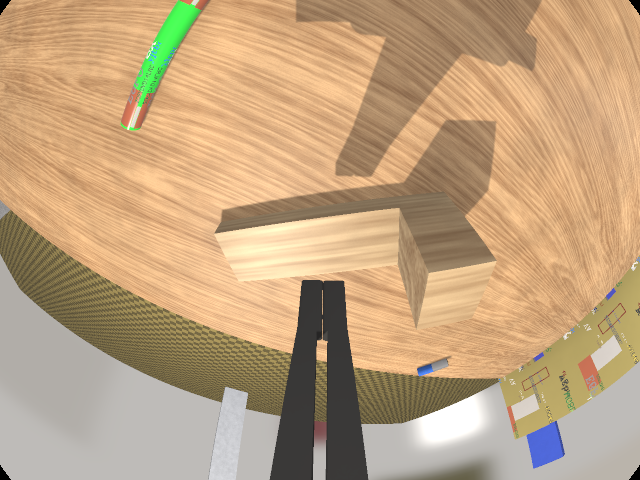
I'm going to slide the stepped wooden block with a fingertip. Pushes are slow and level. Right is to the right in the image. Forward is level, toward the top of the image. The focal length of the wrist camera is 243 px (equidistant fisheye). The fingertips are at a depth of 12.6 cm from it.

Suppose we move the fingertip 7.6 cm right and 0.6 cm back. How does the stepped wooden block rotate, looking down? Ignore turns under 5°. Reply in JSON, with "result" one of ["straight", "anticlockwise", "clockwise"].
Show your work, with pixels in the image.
The push goes from (323, 285) to (449, 290).
In the image, it goes mostly right.
The center of mass is at (379, 250). Projected to the push's height, it's at (389, 288).
The push's line passes through the center of mass.
Pushing right, through the center of mass, slides it with almost no turn.
Answer: {"result": "straight"}

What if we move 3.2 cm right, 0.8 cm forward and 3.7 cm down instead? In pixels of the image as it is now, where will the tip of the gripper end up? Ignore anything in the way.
(375, 233)

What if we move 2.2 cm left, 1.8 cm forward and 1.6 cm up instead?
(271, 284)

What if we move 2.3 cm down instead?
(323, 257)

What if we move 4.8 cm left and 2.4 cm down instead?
(246, 254)

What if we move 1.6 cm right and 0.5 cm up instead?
(354, 292)

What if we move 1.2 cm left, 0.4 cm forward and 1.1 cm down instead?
(302, 265)

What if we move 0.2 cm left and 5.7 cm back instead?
(319, 338)

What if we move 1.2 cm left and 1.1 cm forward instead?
(298, 271)
